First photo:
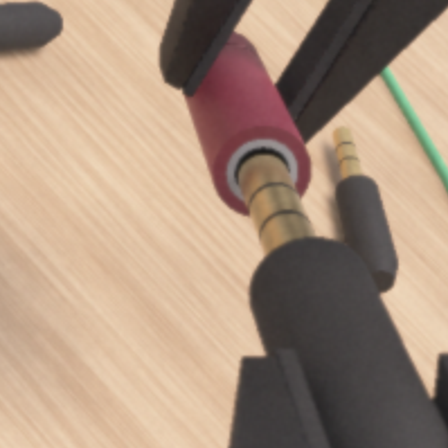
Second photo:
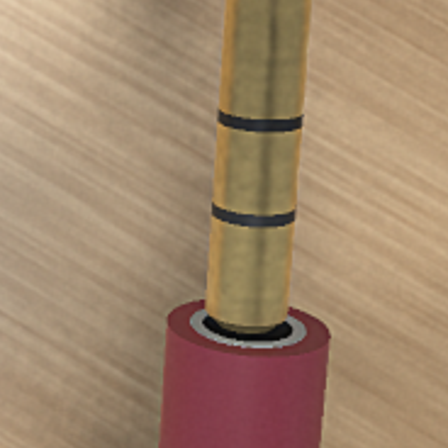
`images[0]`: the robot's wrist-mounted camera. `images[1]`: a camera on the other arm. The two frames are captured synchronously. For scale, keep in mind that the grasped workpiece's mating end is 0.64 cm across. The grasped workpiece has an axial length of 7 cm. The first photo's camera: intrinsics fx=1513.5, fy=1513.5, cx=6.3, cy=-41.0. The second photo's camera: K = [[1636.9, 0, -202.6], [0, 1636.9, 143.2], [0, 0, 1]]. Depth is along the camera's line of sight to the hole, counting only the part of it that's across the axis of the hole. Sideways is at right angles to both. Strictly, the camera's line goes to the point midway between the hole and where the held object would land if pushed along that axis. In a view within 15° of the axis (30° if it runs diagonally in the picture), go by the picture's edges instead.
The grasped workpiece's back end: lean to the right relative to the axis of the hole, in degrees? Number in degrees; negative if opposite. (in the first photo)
-0.2

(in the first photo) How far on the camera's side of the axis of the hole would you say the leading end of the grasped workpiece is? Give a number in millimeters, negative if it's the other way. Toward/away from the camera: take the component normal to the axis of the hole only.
-0.3
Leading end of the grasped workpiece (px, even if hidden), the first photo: [262, 175]
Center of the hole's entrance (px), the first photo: [262, 172]
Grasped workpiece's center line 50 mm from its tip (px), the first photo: [352, 396]
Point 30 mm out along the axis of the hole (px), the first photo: [309, 287]
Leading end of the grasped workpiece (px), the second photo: [245, 322]
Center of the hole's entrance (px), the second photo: [247, 326]
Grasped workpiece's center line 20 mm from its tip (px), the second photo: [263, 77]
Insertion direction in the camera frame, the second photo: [0.00, 0.96, 0.27]
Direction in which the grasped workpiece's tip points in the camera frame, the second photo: [0.00, 0.97, 0.26]
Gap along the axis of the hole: 0.2 mm
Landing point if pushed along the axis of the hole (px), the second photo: [245, 324]
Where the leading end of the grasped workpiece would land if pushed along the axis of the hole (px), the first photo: [261, 174]
